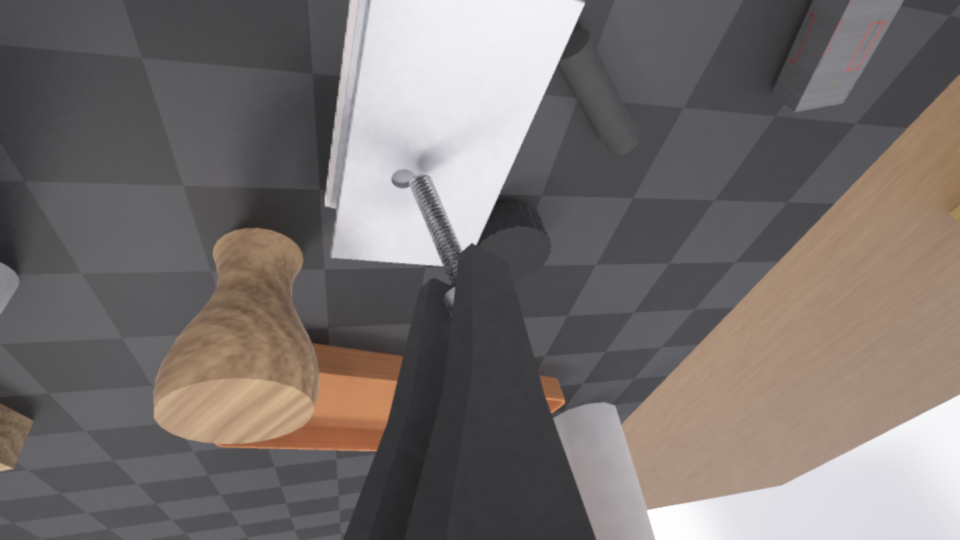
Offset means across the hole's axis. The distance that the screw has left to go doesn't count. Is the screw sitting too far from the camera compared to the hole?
No
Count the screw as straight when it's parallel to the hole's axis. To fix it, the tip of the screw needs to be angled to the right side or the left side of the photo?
It needs to be angled to the right side.
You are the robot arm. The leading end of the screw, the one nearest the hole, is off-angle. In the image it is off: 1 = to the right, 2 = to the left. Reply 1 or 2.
2
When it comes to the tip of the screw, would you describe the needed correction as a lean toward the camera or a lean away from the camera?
Away
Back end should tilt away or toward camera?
toward
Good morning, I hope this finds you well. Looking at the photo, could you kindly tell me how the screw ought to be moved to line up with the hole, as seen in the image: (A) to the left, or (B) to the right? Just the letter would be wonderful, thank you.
A
